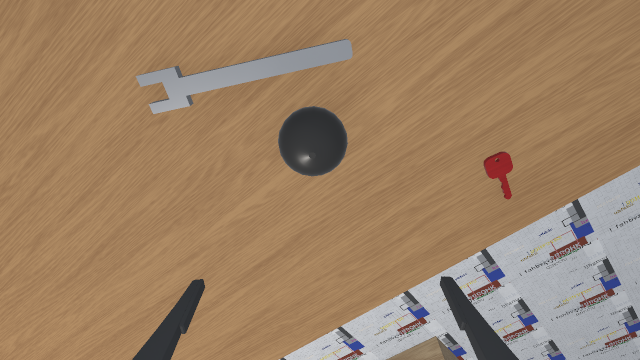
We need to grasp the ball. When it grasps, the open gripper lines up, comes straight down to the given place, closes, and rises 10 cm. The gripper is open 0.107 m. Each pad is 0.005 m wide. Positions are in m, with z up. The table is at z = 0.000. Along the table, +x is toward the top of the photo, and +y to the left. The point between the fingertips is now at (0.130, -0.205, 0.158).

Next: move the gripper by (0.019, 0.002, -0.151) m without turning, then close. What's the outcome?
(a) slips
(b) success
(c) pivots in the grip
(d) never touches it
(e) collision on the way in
b

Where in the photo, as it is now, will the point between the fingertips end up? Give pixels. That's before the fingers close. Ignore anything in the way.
(318, 131)

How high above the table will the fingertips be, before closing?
0.007 m
